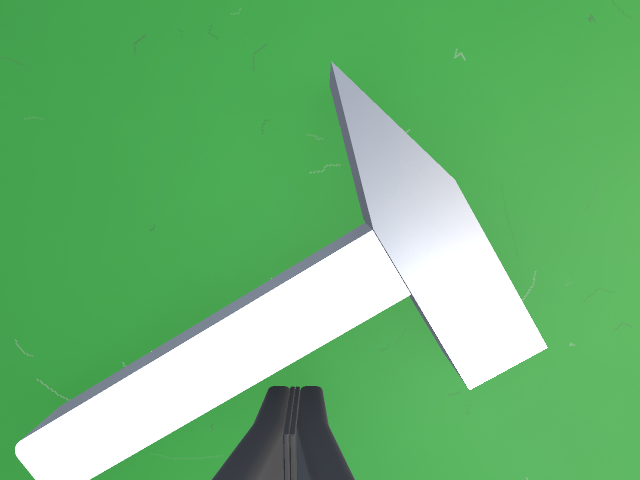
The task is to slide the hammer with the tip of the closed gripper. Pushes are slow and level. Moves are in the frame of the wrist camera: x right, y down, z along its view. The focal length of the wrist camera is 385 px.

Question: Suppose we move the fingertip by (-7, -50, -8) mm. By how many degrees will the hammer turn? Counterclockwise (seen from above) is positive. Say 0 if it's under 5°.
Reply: -34

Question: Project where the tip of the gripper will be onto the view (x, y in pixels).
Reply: (273, 283)

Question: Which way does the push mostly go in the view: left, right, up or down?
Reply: up

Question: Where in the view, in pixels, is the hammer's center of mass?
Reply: (410, 256)

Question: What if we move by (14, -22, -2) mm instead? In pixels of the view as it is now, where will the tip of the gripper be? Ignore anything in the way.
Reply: (334, 358)
